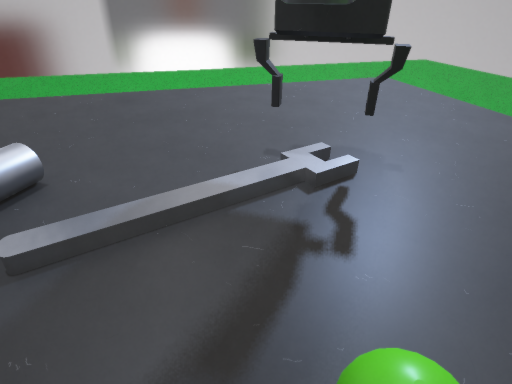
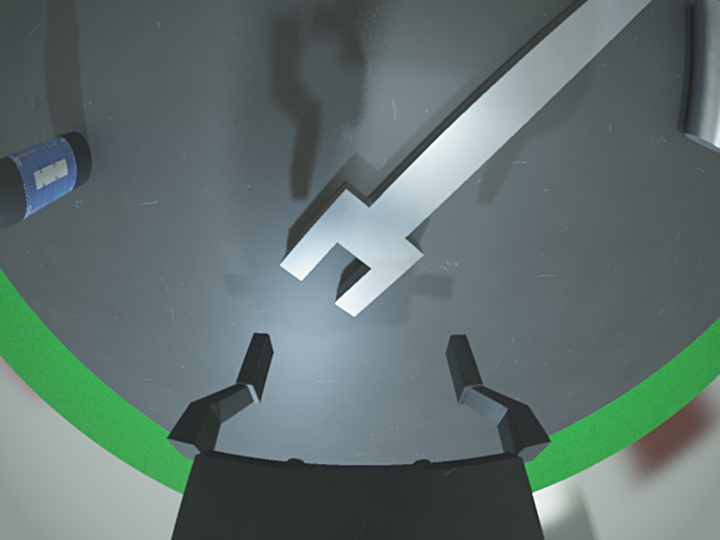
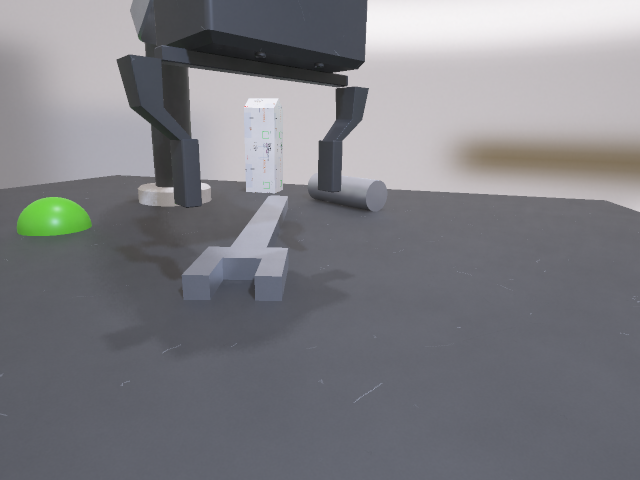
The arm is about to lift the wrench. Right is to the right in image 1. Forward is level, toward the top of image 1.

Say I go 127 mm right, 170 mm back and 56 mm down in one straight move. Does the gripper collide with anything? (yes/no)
yes
